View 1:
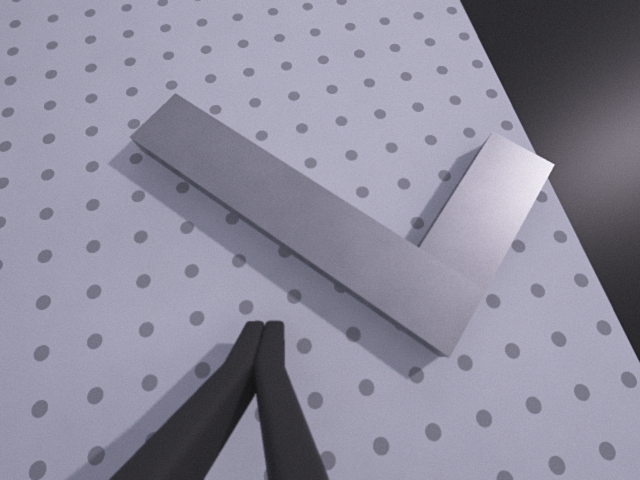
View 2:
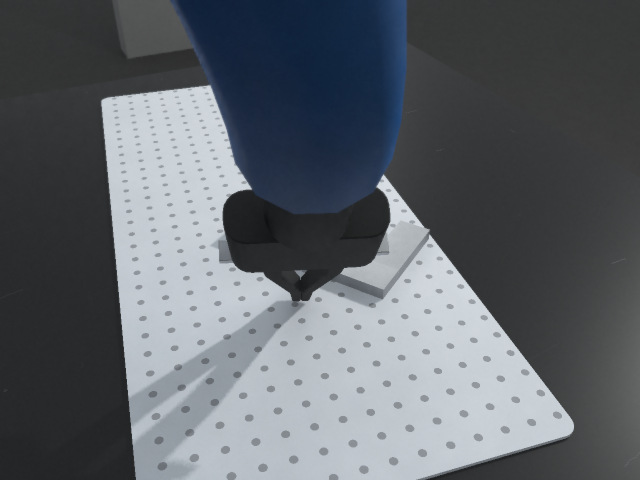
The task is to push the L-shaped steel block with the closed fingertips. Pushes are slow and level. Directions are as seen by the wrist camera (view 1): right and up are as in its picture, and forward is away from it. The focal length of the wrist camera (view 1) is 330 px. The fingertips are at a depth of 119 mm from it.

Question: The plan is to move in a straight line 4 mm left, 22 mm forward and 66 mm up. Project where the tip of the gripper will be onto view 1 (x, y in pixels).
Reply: [264, 167]

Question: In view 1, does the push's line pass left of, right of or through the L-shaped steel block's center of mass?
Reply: Left of it

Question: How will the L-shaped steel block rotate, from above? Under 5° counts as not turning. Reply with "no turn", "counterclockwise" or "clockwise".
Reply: clockwise

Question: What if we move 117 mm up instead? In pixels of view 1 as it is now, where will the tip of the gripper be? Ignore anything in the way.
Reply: [265, 12]

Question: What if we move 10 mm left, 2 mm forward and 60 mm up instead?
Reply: [238, 173]

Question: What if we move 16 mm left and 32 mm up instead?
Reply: [221, 247]

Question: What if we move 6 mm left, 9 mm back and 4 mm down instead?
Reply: [242, 358]
